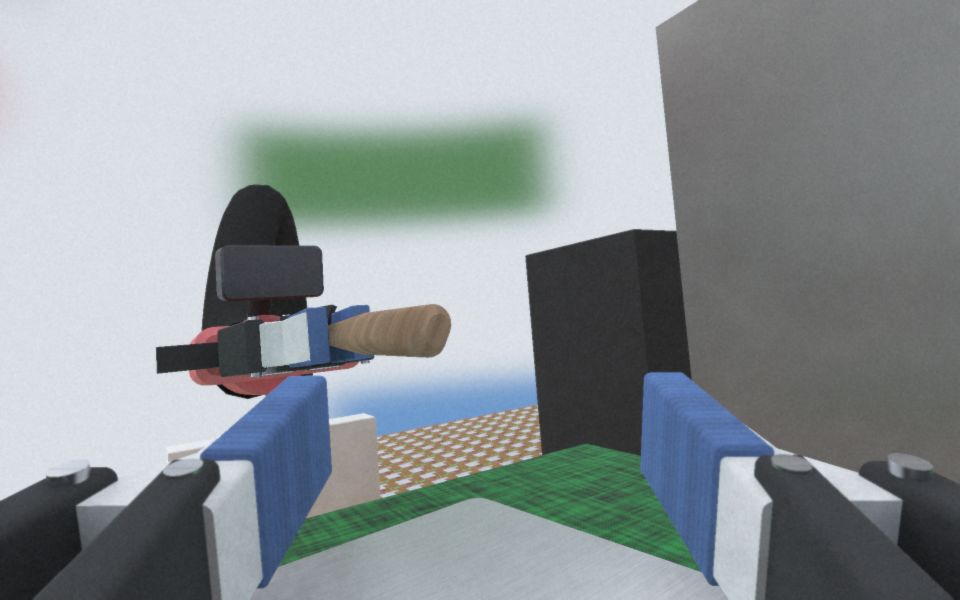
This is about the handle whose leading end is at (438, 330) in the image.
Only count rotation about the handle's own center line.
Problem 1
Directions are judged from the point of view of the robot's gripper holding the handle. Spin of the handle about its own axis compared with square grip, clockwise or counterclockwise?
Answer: Counterclockwise
